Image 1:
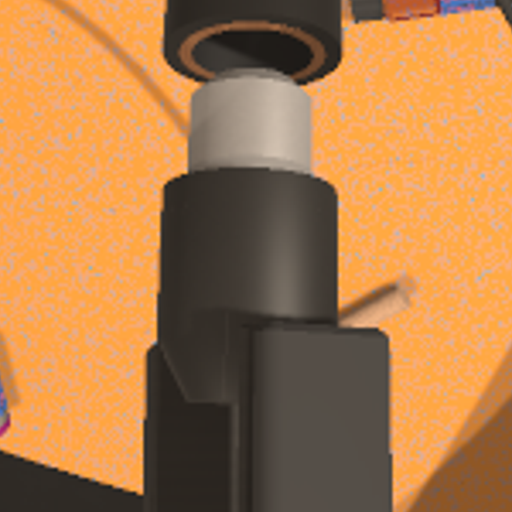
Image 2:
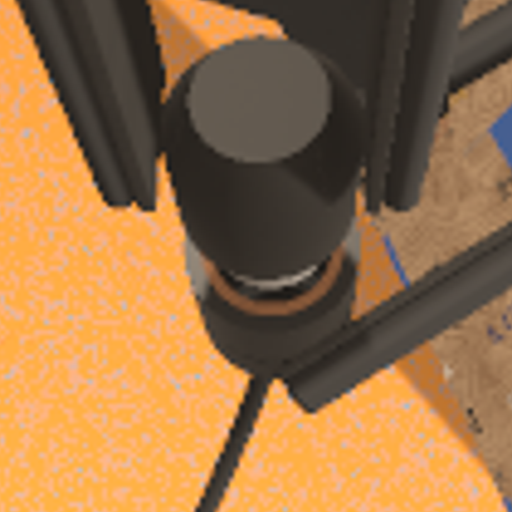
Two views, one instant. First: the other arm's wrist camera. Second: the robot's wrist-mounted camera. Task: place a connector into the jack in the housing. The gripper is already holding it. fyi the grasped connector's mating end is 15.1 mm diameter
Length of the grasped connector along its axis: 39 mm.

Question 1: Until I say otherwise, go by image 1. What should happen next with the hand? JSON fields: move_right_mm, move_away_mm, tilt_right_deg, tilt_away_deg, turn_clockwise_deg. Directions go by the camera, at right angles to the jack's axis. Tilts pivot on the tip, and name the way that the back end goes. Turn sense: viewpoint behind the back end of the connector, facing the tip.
{"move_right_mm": 0.0, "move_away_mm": 0.0, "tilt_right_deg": 0, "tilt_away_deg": 0, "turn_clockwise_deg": 0}
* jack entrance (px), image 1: (252, 55)
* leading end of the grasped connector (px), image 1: (251, 85)
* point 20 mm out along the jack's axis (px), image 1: (249, 209)
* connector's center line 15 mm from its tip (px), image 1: (249, 201)
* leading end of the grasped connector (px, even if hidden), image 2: (271, 235)
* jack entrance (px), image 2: (272, 246)
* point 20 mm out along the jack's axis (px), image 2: (266, 187)
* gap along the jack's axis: 4 mm
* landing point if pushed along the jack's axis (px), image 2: (272, 246)
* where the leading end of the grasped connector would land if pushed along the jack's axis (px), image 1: (252, 55)
